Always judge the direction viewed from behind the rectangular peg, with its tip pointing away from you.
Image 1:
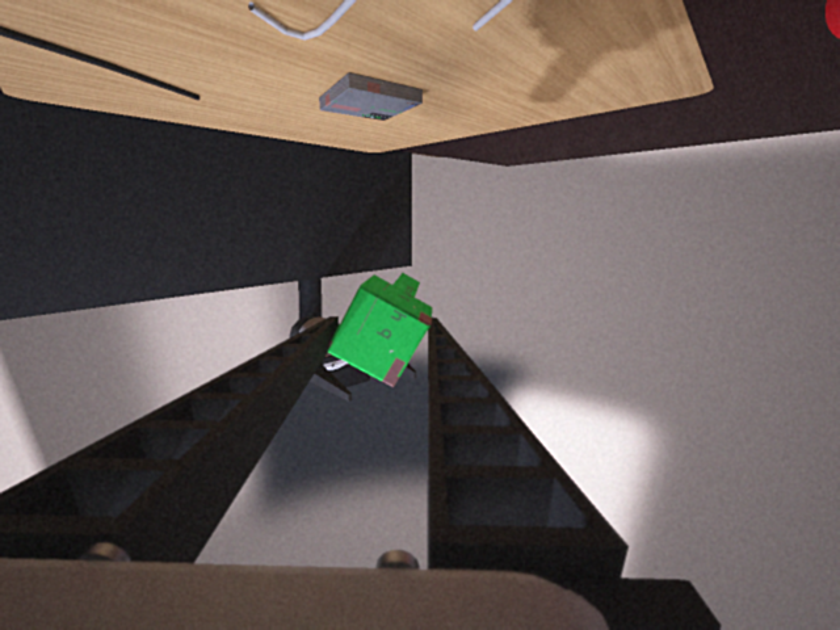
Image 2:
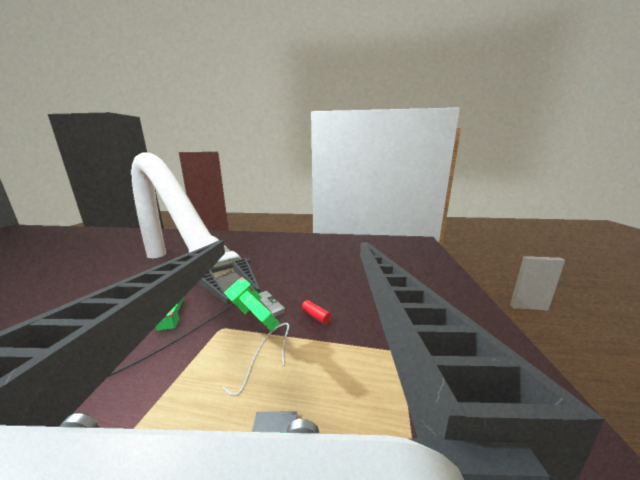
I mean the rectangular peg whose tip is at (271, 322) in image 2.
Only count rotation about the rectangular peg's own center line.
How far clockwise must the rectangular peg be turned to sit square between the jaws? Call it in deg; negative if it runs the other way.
-29

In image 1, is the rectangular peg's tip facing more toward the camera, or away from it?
away
